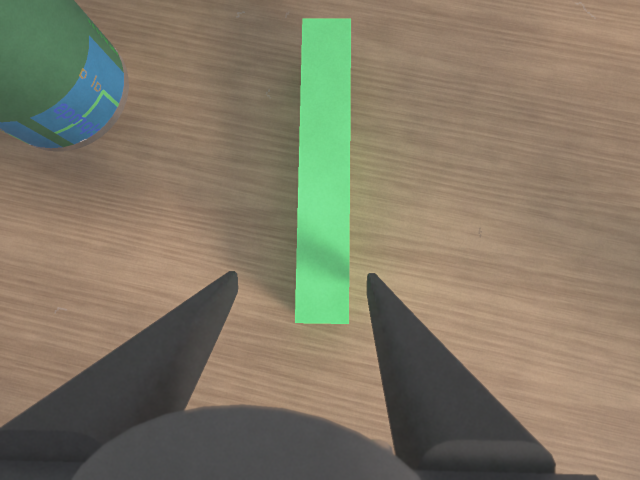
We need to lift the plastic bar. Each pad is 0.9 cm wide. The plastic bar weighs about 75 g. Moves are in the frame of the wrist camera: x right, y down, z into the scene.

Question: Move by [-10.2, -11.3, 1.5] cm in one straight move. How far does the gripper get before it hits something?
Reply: About 10.3 cm

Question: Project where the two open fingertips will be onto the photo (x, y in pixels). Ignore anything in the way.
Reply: [0, 8] and [116, 8]

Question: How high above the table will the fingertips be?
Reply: 3.9 cm

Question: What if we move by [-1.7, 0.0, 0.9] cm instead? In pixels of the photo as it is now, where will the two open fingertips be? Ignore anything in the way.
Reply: [200, 279] and [322, 281]

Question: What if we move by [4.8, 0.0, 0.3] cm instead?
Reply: [363, 280] and [490, 282]

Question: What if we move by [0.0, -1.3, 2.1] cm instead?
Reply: [247, 247] and [361, 248]

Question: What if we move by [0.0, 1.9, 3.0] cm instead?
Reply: [251, 316] and [359, 318]

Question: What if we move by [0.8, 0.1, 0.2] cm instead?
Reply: [259, 282] and [386, 284]
